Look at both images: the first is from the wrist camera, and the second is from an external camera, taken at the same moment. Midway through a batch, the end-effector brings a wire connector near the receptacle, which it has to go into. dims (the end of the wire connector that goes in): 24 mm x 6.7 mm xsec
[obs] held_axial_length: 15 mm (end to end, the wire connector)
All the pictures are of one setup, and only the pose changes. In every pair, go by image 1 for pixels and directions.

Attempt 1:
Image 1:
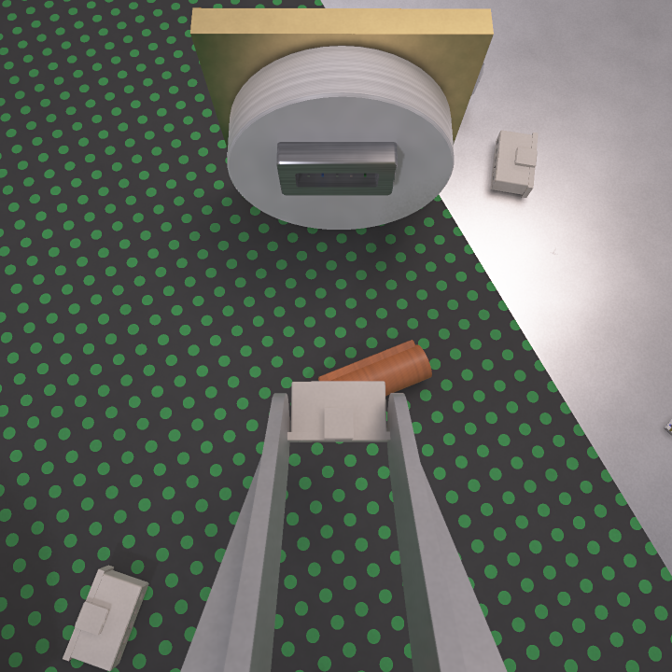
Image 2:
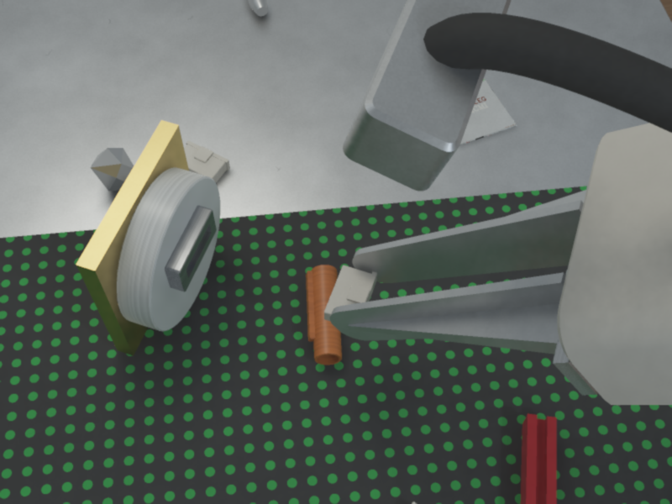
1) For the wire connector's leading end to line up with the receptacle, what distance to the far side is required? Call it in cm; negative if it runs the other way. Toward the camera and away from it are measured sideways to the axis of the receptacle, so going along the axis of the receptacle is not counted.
0.00
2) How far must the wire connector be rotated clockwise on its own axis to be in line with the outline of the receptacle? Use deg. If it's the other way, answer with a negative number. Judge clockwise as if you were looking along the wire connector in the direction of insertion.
0.0
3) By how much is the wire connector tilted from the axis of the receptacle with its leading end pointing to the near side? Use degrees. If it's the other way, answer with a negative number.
0.0
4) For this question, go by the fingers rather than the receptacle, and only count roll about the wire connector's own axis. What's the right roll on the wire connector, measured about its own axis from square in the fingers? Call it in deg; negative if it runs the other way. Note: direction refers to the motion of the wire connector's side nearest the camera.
0.0
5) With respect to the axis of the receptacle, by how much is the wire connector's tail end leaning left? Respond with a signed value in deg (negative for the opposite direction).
0.0
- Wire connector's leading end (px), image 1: (338, 383)

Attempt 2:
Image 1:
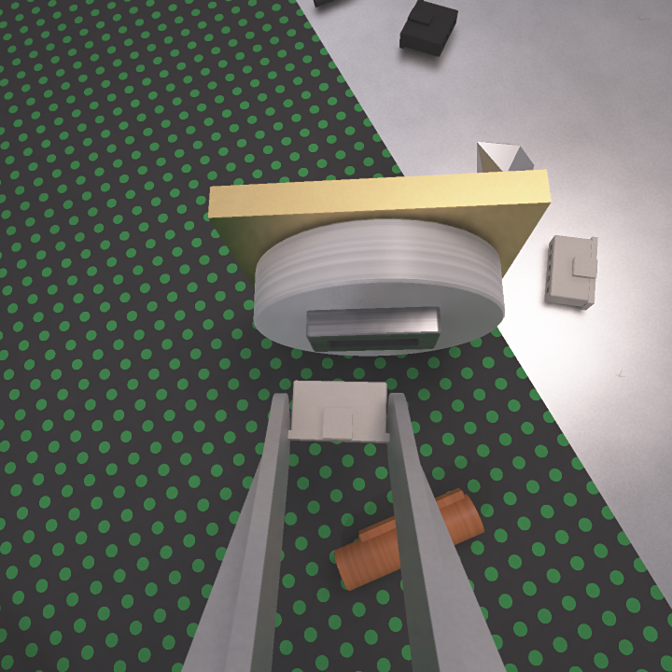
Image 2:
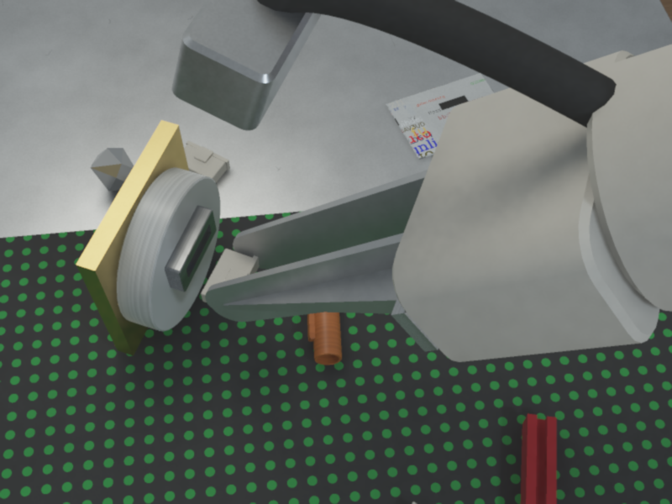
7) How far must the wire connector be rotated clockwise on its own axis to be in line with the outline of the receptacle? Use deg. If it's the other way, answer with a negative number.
0.1
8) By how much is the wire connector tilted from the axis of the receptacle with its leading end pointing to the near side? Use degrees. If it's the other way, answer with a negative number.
0.1
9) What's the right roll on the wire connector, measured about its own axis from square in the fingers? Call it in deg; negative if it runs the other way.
-5.1
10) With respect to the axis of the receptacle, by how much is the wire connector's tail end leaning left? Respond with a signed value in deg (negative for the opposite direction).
2.3
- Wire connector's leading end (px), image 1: (340, 383)

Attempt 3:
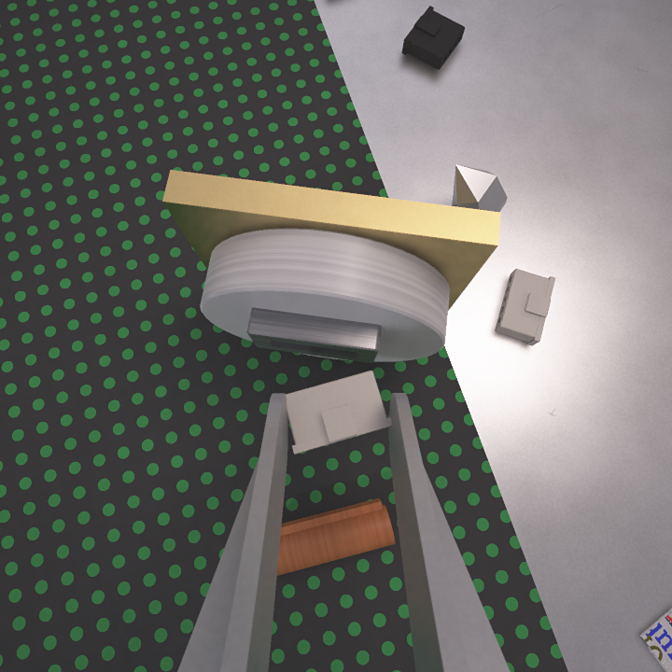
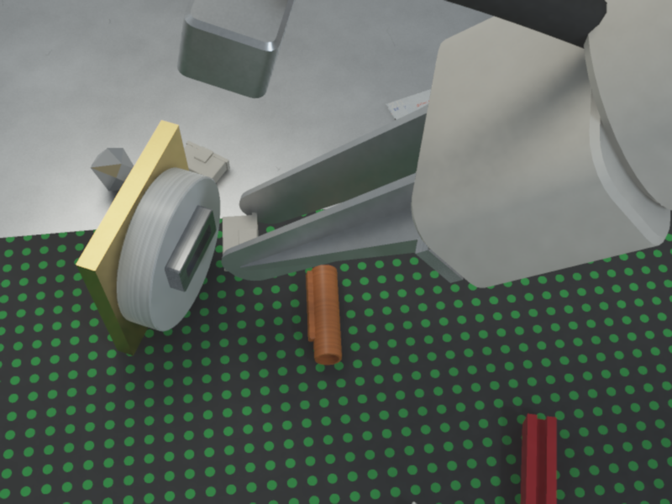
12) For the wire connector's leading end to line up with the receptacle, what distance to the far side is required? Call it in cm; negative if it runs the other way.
0.26
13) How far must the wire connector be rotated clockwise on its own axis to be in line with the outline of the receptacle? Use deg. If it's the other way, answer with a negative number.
0.0
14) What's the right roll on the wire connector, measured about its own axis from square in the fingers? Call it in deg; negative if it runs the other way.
-0.1
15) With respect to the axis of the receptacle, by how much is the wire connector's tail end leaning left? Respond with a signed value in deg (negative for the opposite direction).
-24.0
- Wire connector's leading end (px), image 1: (327, 384)

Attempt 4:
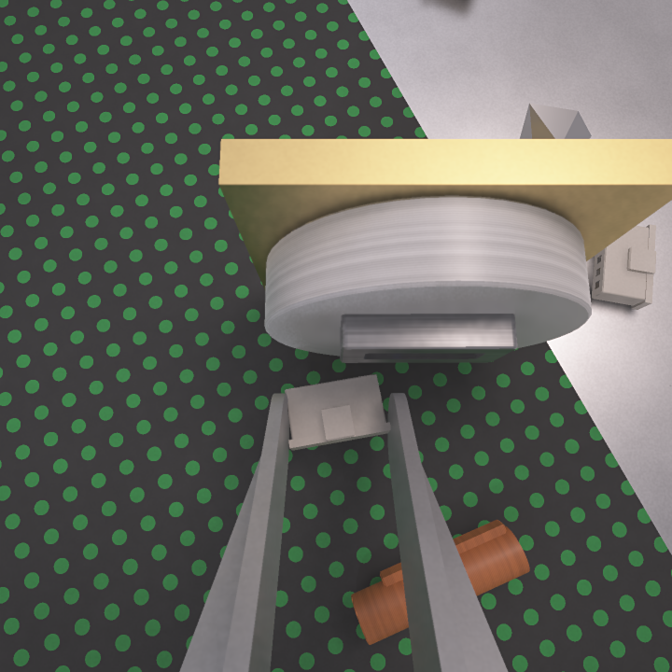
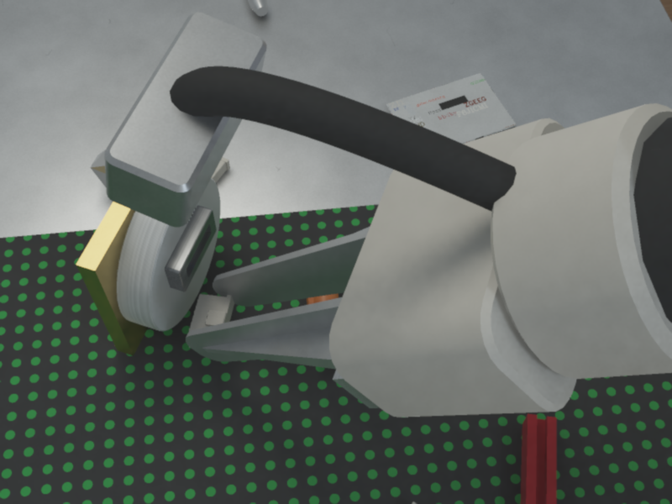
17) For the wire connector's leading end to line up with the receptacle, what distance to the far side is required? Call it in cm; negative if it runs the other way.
-2.64
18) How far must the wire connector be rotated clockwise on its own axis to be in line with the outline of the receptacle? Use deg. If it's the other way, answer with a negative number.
0.0
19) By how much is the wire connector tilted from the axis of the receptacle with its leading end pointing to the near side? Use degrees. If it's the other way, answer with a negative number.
-4.1
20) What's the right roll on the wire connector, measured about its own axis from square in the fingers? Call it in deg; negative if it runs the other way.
-0.4
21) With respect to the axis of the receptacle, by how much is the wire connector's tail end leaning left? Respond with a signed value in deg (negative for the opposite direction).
-10.1
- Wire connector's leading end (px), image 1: (330, 384)

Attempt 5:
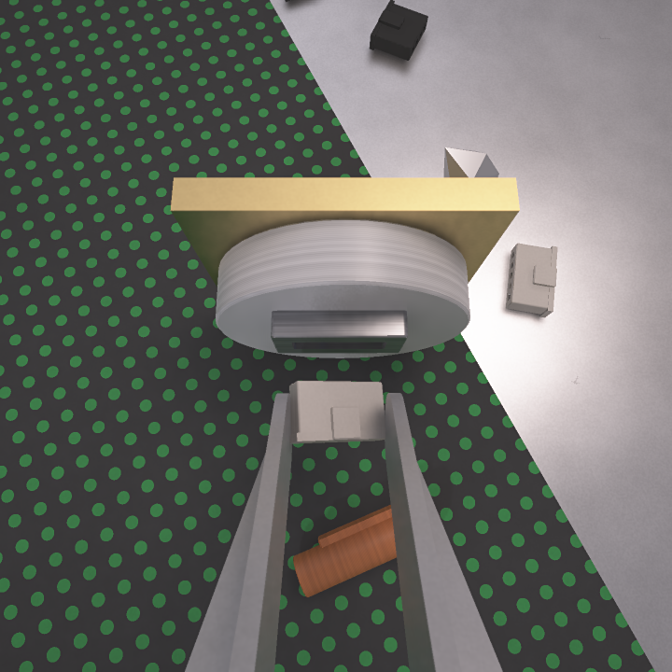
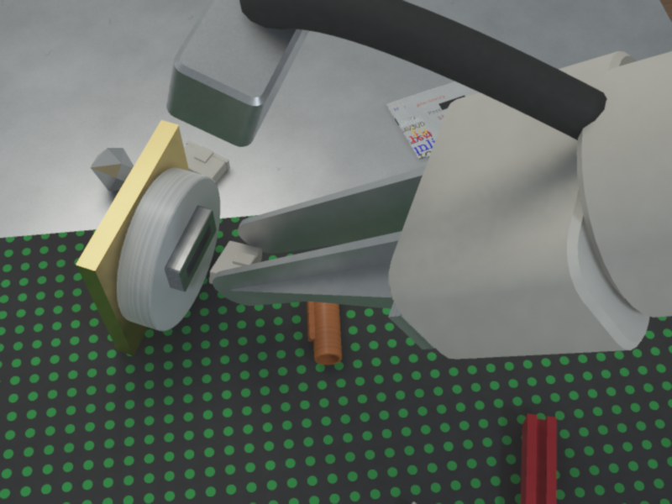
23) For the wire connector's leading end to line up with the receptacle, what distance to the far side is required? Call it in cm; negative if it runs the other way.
-0.24
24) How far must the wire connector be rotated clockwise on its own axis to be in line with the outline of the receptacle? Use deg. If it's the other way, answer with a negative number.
-23.0
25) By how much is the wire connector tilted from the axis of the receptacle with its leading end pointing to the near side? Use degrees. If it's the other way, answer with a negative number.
0.0
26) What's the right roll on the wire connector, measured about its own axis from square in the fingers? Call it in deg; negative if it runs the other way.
23.0
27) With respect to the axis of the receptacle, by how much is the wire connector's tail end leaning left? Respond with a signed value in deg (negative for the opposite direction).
-3.4
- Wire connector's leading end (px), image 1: (336, 383)

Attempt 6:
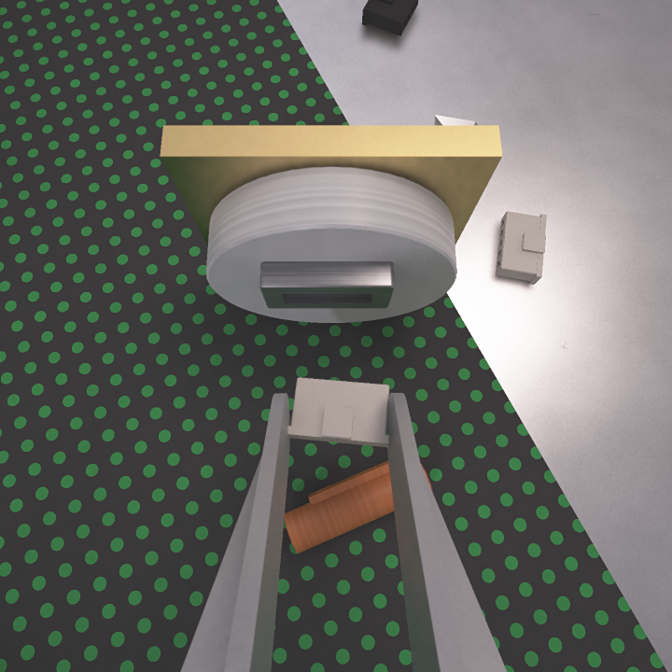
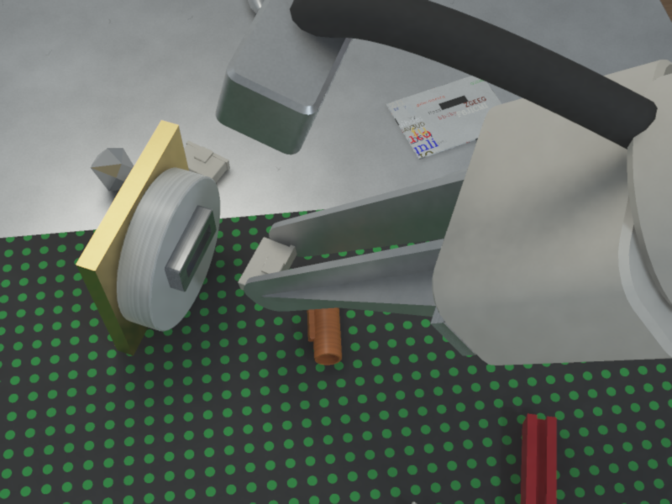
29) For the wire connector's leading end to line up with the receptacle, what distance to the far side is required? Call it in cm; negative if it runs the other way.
-0.43
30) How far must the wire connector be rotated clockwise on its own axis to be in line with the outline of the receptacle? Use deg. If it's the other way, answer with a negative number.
5.4
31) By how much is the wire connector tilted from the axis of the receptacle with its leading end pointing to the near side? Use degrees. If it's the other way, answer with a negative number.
-3.1
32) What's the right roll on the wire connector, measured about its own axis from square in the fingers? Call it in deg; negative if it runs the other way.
-5.2
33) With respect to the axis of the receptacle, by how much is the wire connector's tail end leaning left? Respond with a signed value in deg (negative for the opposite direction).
6.4
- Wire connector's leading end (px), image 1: (343, 384)
